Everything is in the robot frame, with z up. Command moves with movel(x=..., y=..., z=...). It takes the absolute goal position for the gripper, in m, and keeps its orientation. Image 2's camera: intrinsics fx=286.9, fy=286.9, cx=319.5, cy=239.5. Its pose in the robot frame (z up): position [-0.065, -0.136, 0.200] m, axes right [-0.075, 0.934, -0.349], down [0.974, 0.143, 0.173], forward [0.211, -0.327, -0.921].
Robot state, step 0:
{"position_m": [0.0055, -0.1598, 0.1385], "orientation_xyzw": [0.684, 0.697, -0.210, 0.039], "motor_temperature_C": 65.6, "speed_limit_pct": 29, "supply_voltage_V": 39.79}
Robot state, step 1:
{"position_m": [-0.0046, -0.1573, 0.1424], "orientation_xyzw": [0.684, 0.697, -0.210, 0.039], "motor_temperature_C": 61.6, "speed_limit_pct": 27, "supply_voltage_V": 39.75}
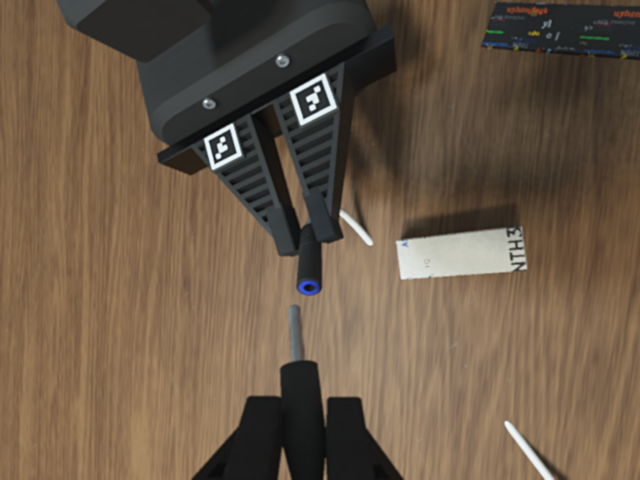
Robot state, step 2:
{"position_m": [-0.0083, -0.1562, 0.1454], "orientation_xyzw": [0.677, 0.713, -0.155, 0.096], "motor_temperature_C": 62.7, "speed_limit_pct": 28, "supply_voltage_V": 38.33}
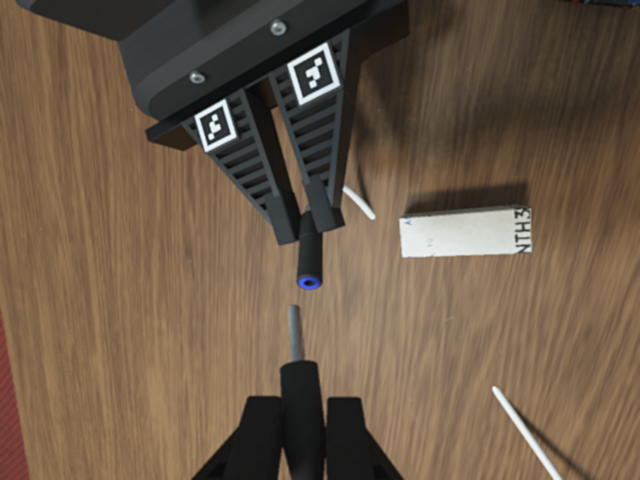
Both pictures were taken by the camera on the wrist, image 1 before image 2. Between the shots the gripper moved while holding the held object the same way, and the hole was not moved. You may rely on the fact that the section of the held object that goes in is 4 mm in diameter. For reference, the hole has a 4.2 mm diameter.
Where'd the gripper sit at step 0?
[0.0055, -0.1598, 0.1385]
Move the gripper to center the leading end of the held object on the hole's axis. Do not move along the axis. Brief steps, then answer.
Now at [-0.0083, -0.1562, 0.1454]
Move by [0.0028, 0.0034, -0.0037]
x: -0.0083 + 0.0028 = -0.0055
y: -0.1562 + 0.0034 = -0.1528
z: 0.1454 - 0.0037 = 0.1417
Final answer: movel(x=-0.0055, y=-0.1528, z=0.1417)
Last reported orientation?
[0.677, 0.713, -0.155, 0.096]
